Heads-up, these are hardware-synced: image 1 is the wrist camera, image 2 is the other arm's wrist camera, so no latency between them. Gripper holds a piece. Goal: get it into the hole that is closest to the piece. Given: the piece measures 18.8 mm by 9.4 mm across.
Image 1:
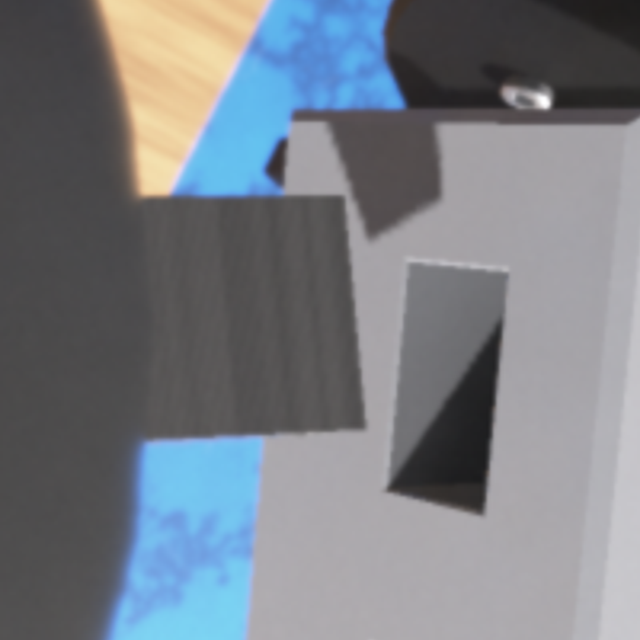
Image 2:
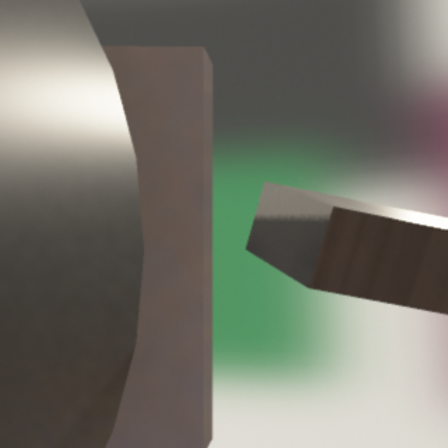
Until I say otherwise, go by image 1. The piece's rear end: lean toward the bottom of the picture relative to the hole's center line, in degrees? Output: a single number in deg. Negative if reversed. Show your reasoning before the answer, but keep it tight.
Tip at (322, 318)
10 mm back along its center line: (214, 321)
If it were straight, that would be at (228, 317)
The difference has a component of 4.3 px toward the bottom of the picture
At about 12.5 px/mm, that's 4.3 / 12.5 = 0.3 mm
Its rear end leans asin(0.3 / 10) = 2° that way, so its tip points toward the top of the picture
Answer: 2
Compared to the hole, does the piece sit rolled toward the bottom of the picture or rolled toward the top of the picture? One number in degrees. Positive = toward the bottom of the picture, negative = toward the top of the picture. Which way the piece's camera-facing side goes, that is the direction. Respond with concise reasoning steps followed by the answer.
Across its tip, its midline runs from (311, 205) to (332, 433)
Matched to the hole, that would run from (326, 203) to (317, 431)
So it's rolled about 13° toward the top of the picture
Answer: -13
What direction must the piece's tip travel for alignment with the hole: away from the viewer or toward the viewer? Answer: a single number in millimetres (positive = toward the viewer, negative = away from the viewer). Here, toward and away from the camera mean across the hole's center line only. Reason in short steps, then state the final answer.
Image 1: tip at (322, 318), hole at (442, 383)
Image 2: tip at (284, 230), hole at (156, 227)
Let g be the gap along the axis, d the offset away from image 1's camera, and s the offset downward in image 1
s ≈ -5.4 mm
In image 1 it looks 9.3 mm out along the axis: 0.67 g + 0.75 d + 0.02 s = 9.3
In image 2 it looks 15.2 mm out along the axis: 0.97 g - 0.02 d - 0.24 s = 15.2
Solving: g = 14.3 mm, d = -0.3 mm
Answer: -0.3
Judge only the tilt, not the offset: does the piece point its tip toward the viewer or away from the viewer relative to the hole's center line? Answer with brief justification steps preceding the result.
If it were straight, the piece would be seen about 45° from end-on
It's seen about 56° from end-on
Its rear end leans 56 - 45 = 11° away from the viewer, so its tip points toward the viewer
Answer: Toward
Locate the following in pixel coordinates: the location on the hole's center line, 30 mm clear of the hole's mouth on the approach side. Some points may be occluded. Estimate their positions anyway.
(170, 385)
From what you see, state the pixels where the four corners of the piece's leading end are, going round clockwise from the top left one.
(280, 215), (344, 195), (366, 429), (300, 436)
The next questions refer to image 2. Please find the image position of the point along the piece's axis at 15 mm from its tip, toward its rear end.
(400, 253)
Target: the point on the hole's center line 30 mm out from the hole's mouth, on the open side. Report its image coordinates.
(387, 227)
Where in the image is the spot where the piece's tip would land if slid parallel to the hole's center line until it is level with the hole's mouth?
(167, 230)
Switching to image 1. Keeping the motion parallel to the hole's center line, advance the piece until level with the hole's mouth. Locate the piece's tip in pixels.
(444, 320)
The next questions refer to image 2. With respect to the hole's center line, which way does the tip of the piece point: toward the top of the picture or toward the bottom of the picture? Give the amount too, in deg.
Up, 11°
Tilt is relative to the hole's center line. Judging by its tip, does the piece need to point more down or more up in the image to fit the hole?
down
